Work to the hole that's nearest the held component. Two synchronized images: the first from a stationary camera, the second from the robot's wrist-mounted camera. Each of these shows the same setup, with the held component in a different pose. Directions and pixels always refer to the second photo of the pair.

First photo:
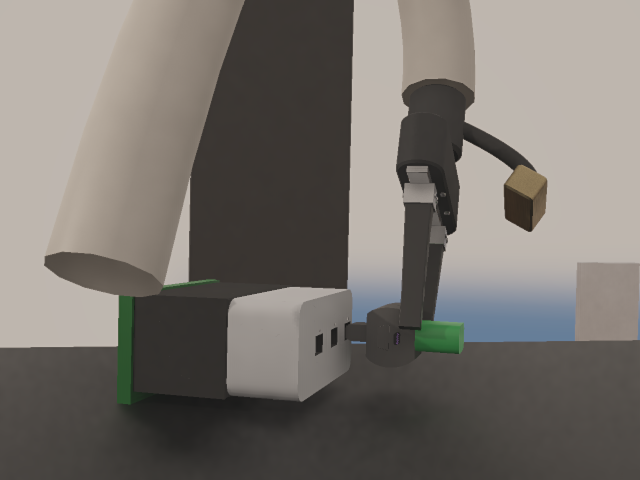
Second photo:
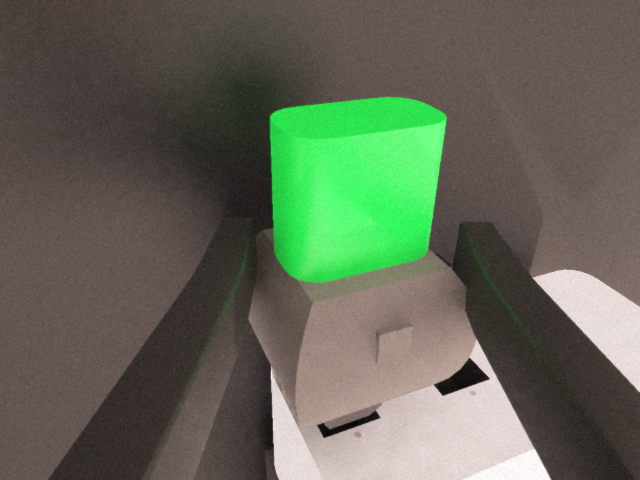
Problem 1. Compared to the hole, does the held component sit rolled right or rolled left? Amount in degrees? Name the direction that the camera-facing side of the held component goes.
0 degrees
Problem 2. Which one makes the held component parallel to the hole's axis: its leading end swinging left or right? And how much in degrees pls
0 degrees
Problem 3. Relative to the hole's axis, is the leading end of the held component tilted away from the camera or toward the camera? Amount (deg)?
0 degrees
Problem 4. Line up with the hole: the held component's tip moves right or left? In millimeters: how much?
0.0 mm

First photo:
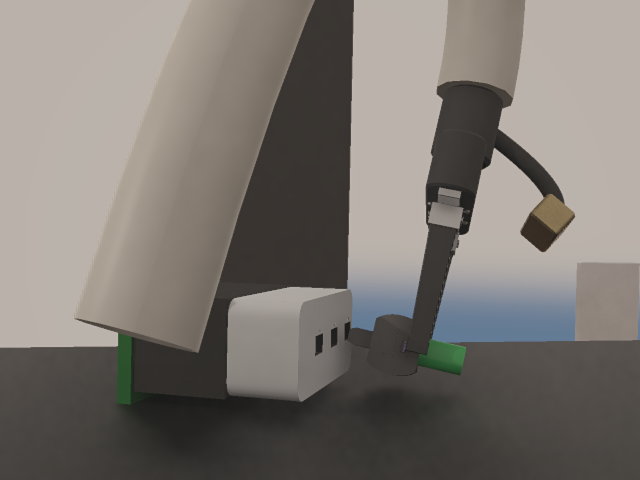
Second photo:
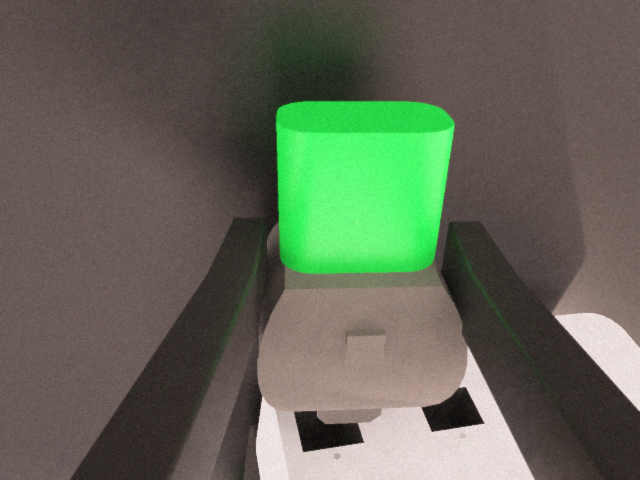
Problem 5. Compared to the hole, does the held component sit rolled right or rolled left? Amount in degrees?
Left, 11 degrees
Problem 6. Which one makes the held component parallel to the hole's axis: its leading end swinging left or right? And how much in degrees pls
Left, 10 degrees
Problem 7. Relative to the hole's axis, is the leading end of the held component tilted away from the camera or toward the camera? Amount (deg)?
Toward, 6 degrees
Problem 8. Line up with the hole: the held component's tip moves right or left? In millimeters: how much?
Left, 3.6 mm

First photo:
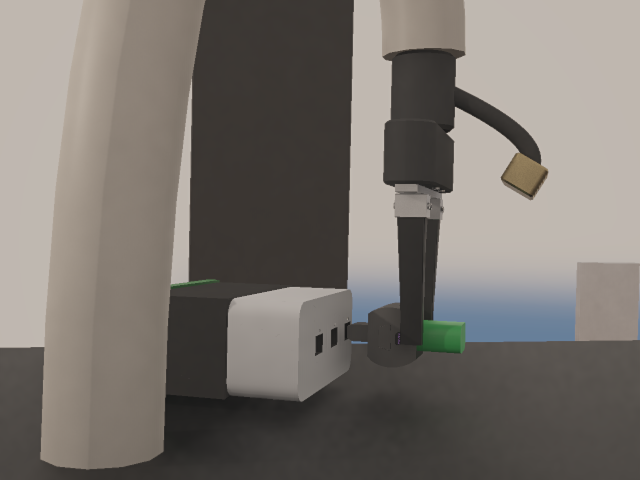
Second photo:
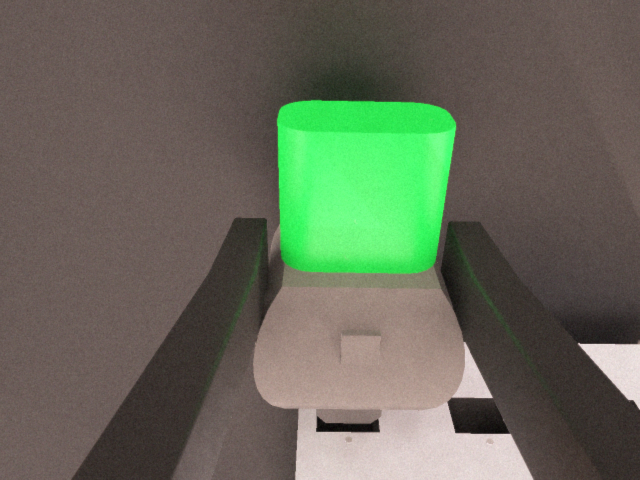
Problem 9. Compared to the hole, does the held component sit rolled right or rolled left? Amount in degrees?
0 degrees
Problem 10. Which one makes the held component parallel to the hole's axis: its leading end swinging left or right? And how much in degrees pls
0 degrees
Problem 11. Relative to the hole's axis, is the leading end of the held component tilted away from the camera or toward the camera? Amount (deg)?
0 degrees
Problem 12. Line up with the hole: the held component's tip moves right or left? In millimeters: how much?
0.0 mm
